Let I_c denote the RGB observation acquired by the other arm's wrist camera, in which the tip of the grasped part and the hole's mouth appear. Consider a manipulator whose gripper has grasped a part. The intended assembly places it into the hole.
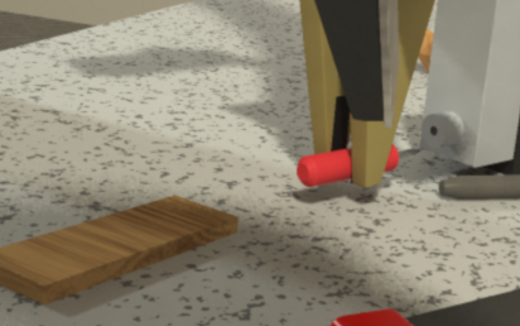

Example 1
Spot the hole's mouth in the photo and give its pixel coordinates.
(433, 130)
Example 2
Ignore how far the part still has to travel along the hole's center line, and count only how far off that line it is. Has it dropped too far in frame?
Yes
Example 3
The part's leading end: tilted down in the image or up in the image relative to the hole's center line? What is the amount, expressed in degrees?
0 degrees
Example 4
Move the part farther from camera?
No
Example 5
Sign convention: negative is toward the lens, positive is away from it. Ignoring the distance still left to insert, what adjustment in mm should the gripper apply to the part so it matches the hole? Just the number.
-2
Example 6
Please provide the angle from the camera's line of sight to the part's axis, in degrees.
43 degrees
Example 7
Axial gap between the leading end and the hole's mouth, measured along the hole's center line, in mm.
6 mm
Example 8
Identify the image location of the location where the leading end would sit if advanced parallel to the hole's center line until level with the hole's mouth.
(432, 148)
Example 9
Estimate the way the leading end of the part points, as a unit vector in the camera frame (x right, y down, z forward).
[0.63, -0.11, 0.77]
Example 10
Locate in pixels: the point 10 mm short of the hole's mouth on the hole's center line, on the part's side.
(414, 134)
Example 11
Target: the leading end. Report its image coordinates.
(420, 150)
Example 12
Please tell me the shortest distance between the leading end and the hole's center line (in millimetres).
6 mm
